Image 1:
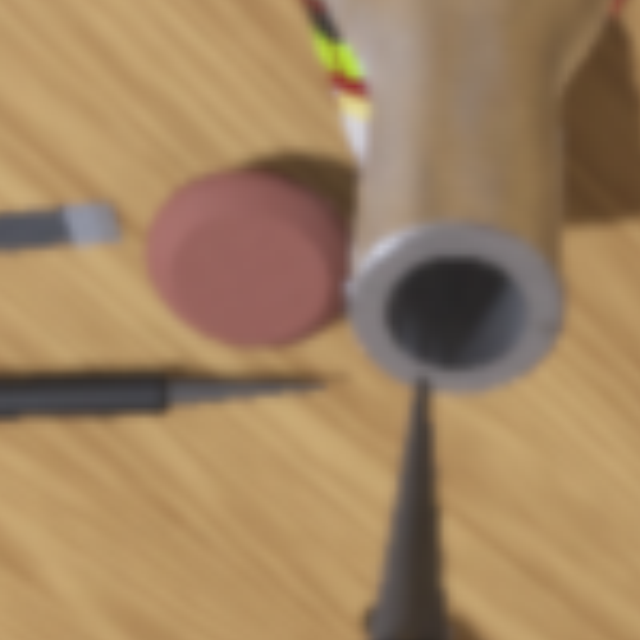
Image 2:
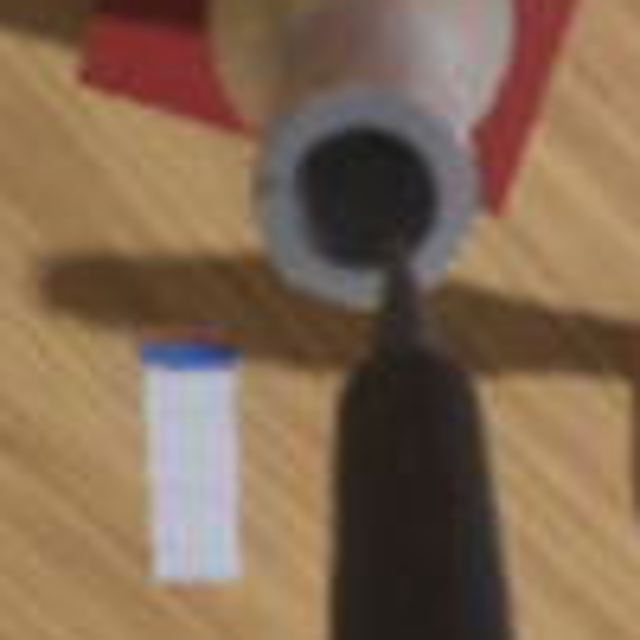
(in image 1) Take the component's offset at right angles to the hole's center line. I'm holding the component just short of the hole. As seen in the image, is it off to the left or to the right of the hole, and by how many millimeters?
To the left, 3 mm
